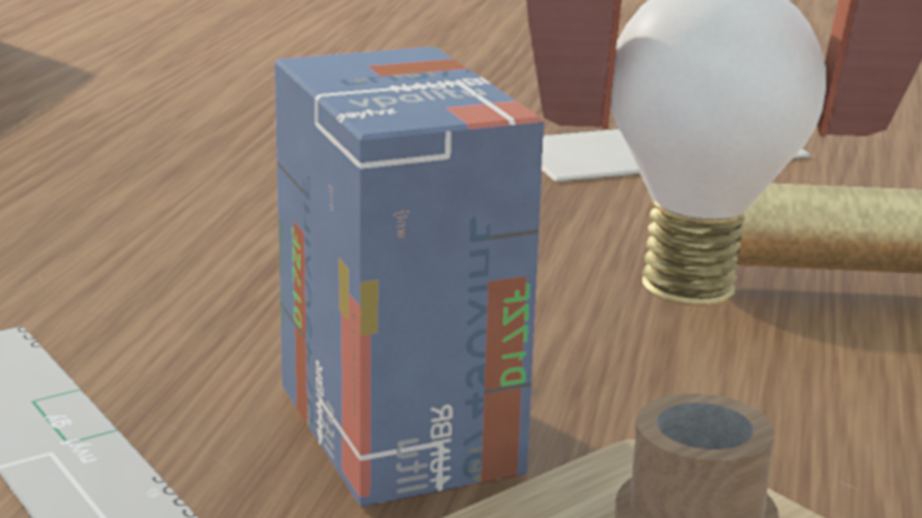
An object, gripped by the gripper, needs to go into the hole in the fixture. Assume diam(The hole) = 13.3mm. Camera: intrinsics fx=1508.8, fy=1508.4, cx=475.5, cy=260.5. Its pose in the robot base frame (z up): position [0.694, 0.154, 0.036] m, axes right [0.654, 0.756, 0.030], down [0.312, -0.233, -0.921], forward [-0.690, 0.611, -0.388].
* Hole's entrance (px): (705, 425)
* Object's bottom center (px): (687, 288)
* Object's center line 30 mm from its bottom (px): (719, 61)
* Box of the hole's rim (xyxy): [656, 402, 753, 449]
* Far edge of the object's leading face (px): (689, 271)
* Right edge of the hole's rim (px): (753, 430)
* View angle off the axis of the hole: 62°
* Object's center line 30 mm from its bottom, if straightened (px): (708, 60)
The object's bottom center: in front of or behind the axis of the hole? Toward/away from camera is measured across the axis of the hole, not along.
In front
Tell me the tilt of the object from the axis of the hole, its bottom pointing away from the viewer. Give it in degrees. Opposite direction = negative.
-1
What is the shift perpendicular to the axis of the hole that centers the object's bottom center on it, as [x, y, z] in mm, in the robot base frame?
[-1.1, 7.7, 0.0]
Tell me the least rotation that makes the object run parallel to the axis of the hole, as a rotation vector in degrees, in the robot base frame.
[2, -2, 0]
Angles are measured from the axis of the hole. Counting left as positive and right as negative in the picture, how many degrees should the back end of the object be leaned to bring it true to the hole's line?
3°
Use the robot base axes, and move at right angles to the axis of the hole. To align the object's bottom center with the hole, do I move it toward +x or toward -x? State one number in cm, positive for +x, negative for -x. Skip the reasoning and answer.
-0.11
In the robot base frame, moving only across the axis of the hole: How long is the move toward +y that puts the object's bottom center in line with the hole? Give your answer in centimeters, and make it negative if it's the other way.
0.77
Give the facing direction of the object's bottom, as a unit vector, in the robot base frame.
[-0.03, -0.04, -1.00]
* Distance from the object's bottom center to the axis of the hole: 0.78 cm
